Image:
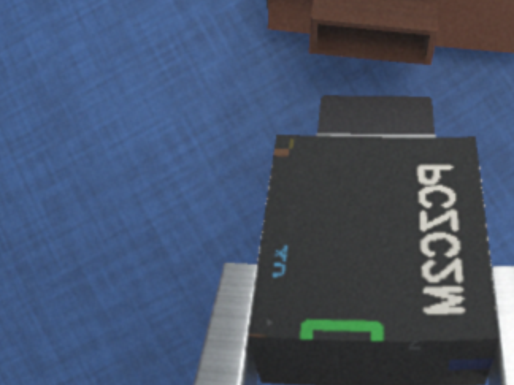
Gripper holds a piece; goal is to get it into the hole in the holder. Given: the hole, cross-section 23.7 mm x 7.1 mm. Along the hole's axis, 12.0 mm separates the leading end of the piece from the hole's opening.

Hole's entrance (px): x=372, y=42
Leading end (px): x=376, y=105
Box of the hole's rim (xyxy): [315, 23, 430, 60]
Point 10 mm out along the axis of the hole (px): x=371, y=73
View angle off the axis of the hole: 39°
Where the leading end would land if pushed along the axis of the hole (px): x=377, y=67
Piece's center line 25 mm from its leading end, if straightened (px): x=373, y=200

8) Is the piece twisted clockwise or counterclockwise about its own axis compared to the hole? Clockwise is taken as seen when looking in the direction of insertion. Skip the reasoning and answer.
Counterclockwise

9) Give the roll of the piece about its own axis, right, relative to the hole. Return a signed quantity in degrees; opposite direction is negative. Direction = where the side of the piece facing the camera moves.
-6

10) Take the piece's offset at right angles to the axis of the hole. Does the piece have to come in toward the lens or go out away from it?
in

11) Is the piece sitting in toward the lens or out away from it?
out
